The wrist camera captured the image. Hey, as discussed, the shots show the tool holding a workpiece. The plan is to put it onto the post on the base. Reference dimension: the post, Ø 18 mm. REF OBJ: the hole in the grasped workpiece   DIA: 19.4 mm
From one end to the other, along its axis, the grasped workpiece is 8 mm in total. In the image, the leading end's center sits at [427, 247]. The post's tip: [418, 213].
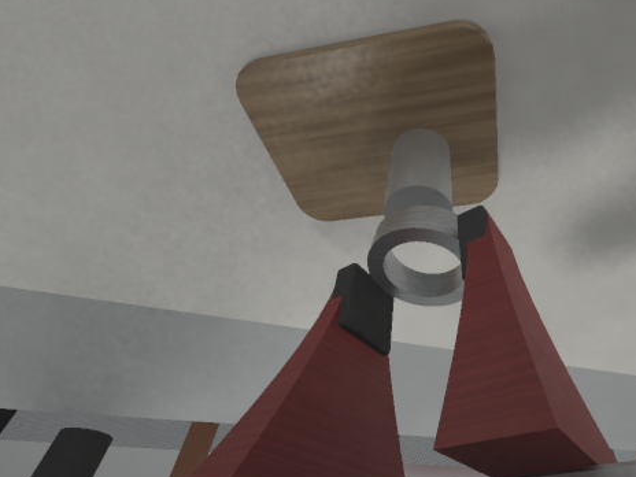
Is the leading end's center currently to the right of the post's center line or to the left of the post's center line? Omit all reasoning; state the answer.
right
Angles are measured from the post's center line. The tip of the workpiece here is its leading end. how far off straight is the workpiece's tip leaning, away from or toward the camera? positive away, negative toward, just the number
+2.6°
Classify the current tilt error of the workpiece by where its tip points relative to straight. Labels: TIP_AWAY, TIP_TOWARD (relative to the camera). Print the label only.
TIP_AWAY
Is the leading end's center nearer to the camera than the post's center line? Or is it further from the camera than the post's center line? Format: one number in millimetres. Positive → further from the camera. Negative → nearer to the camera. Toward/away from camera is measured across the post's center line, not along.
4.0
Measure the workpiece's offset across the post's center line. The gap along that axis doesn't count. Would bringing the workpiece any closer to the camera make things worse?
No
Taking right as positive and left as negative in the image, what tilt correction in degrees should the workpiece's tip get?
-7.2°
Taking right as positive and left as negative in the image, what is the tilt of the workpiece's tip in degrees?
7.2°
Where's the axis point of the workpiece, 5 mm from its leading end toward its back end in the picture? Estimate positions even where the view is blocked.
[425, 262]
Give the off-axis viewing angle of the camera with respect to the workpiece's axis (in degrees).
44.8°
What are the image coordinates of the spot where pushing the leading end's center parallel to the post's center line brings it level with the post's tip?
[428, 224]
